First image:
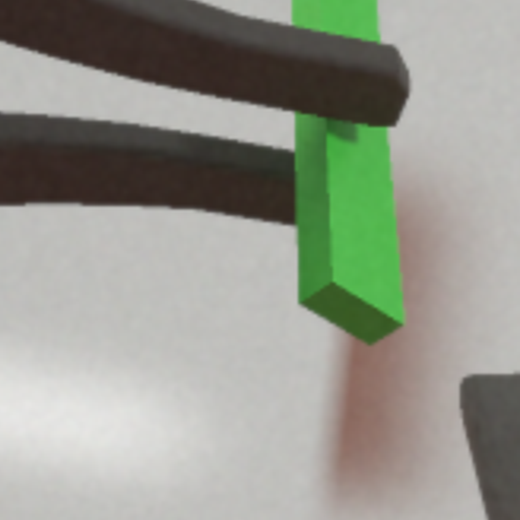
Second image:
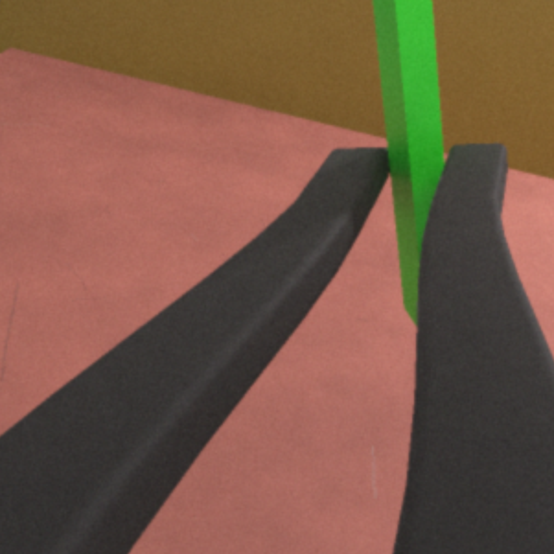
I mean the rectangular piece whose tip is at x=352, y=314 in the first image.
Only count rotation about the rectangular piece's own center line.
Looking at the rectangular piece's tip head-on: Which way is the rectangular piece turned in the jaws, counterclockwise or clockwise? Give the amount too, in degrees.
clockwise, 29.2°
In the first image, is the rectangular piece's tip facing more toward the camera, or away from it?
toward
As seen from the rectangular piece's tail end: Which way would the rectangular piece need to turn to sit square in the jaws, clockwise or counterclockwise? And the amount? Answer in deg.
clockwise, 29.2°
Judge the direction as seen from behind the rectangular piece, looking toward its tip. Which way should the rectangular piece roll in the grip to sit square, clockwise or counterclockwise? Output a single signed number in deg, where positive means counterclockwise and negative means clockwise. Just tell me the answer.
-29.2
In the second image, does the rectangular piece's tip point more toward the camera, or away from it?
away
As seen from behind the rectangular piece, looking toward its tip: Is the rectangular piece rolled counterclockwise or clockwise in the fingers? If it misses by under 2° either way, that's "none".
counterclockwise
